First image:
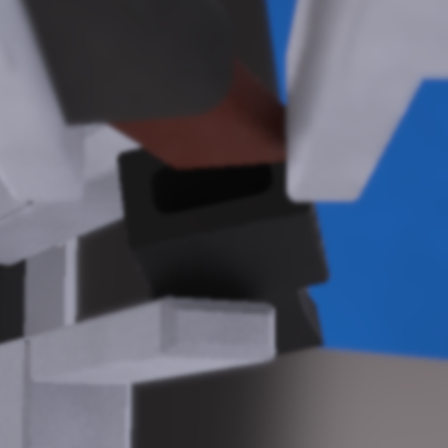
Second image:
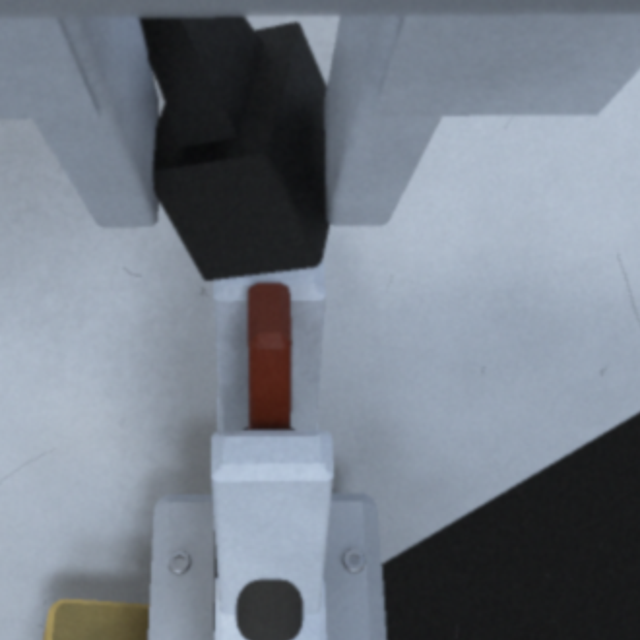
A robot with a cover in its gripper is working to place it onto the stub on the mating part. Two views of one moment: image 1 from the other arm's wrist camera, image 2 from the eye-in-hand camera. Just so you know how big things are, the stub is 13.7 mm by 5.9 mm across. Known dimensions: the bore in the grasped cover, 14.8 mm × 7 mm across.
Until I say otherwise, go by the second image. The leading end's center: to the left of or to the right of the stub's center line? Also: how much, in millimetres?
1.0 mm right
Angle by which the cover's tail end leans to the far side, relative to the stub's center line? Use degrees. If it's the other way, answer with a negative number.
-6
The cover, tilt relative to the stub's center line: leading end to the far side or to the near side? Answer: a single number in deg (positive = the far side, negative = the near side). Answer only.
6
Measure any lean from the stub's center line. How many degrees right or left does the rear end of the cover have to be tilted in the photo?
21° right.
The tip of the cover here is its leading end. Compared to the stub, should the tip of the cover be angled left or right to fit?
Left.
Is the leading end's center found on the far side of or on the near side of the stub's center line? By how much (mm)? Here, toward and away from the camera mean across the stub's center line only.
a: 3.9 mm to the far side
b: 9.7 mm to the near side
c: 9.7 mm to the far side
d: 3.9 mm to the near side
b
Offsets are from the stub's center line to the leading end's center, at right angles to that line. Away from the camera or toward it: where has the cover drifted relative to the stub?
Toward it
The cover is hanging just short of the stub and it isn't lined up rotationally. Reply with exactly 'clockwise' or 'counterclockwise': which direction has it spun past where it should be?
clockwise
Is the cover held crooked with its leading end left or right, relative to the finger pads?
right
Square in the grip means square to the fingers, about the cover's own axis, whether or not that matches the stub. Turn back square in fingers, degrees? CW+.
-12°
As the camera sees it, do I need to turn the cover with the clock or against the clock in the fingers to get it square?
against
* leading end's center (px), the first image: [211, 180]
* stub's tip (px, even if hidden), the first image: [234, 140]
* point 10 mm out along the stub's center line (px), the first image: [260, 159]
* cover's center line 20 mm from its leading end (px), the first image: [240, 261]
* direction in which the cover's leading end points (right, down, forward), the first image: [-0.20, -0.53, -0.83]
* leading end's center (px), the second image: [278, 206]
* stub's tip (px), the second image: [269, 306]
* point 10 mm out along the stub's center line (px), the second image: [269, 246]
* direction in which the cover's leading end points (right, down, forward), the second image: [0.36, 0.70, 0.62]
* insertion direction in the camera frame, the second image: [0.00, 0.81, 0.58]
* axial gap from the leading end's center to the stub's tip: 23.2 mm
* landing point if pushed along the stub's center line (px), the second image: [277, 355]
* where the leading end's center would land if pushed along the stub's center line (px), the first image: [146, 138]
